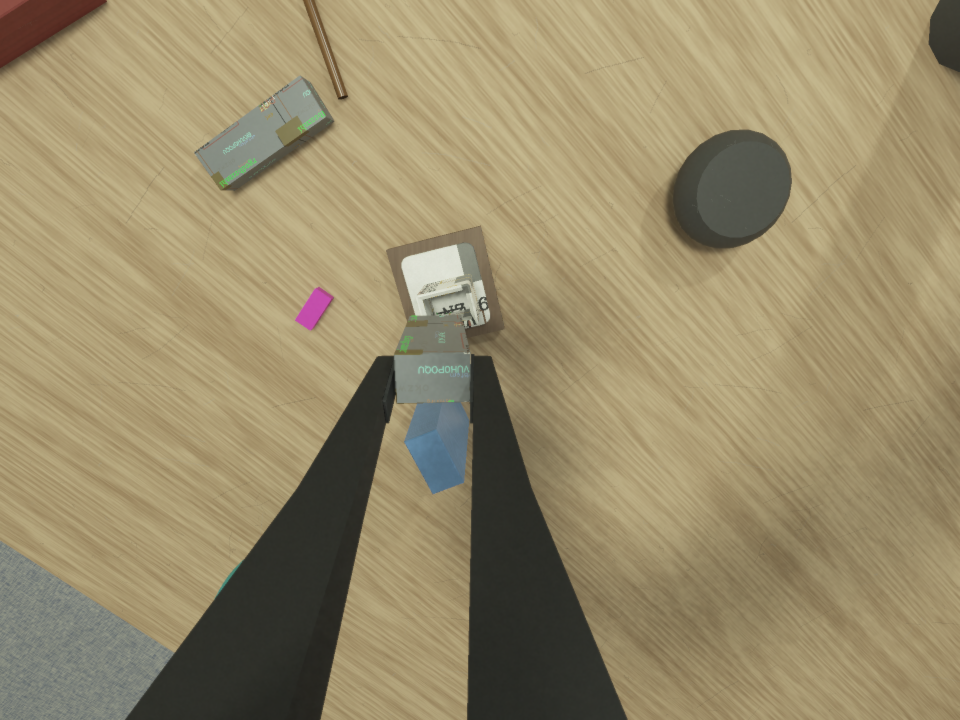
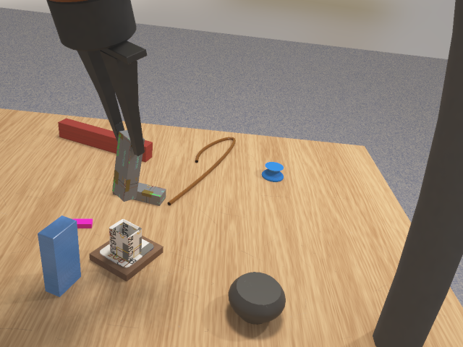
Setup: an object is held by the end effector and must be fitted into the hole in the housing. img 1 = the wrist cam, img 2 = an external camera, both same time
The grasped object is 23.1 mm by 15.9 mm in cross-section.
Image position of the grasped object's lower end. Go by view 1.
[436, 332]

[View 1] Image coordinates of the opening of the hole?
[447, 310]

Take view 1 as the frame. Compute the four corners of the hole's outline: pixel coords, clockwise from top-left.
[421, 300], [464, 290], [472, 319], [430, 329]

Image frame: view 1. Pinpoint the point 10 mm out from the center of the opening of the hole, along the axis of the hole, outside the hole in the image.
[445, 314]

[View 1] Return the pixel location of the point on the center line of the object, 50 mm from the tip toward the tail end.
[434, 359]

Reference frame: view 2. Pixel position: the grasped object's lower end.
[124, 194]

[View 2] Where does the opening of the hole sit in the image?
[125, 227]

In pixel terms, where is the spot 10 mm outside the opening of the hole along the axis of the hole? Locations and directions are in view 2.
[125, 220]

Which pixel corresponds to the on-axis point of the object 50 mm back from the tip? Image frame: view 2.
[129, 155]

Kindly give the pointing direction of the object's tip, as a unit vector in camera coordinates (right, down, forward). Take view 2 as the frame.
[-0.23, 0.84, 0.49]

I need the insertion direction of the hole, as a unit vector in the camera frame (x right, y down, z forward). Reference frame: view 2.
[-0.11, 0.86, 0.49]

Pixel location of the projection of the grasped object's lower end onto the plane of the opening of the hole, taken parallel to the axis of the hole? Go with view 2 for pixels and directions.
[124, 227]

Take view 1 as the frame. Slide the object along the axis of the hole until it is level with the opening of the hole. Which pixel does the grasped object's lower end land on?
[444, 310]

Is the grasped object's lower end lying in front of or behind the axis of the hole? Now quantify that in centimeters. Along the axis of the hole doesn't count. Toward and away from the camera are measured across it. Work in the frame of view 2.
Behind, 0.1 cm

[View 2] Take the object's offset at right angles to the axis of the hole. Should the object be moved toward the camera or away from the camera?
toward the camera

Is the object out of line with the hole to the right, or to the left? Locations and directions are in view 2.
left

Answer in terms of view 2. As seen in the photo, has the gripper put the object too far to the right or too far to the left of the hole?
It has put it too far to the left.

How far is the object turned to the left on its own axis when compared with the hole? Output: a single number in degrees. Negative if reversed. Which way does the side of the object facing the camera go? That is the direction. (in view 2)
14

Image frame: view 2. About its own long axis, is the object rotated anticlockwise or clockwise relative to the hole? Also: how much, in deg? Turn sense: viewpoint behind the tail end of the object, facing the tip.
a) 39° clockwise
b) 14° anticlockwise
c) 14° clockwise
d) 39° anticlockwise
c

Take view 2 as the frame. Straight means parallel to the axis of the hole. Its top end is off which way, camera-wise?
Toward the camera.

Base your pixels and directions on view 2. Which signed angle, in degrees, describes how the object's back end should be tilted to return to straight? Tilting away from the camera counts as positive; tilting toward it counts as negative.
+2°

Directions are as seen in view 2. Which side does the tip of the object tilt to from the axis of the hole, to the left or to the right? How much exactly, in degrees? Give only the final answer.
Left, 6°
